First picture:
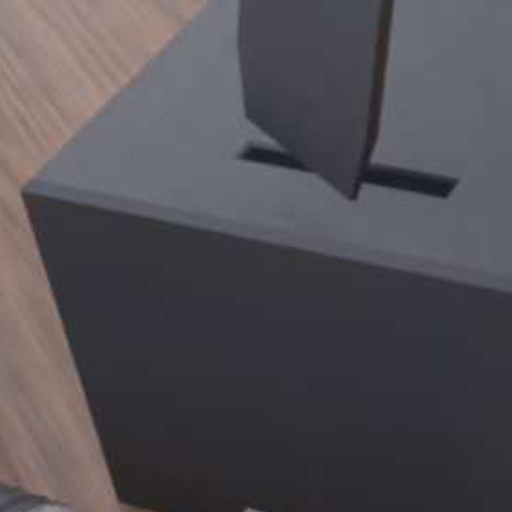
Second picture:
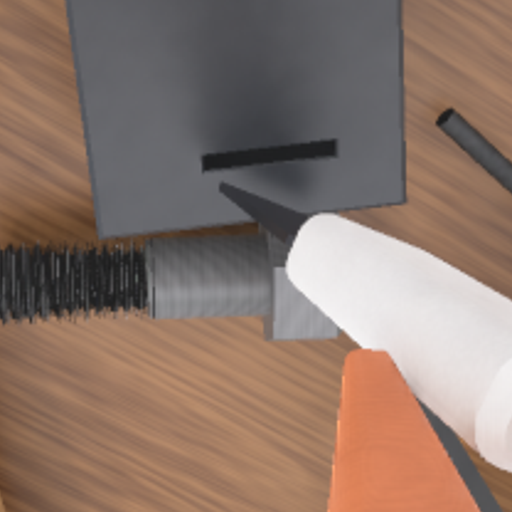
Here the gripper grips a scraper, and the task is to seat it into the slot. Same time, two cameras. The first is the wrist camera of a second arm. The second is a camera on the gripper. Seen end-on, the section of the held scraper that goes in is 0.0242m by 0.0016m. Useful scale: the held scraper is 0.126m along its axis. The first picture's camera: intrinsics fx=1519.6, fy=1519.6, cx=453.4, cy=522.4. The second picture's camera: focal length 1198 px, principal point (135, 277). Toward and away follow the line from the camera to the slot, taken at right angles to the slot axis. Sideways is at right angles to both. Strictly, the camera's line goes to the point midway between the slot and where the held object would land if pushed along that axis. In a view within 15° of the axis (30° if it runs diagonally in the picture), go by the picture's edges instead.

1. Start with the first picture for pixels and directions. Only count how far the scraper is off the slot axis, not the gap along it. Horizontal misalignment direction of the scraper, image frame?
left
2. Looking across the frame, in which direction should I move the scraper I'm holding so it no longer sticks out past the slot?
To the right.
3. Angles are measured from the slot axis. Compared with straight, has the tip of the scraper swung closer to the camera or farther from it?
closer
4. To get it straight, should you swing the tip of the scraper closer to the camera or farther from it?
farther
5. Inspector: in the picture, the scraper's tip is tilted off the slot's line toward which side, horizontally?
Left
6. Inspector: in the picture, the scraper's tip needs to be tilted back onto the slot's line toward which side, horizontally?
Right
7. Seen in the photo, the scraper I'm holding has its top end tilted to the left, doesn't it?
No
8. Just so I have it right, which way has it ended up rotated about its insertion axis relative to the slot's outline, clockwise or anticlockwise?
Clockwise
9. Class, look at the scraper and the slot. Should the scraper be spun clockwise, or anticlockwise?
anticlockwise
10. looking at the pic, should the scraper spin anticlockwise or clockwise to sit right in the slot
anticlockwise
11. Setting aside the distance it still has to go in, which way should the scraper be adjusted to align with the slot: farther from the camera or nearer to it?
Farther
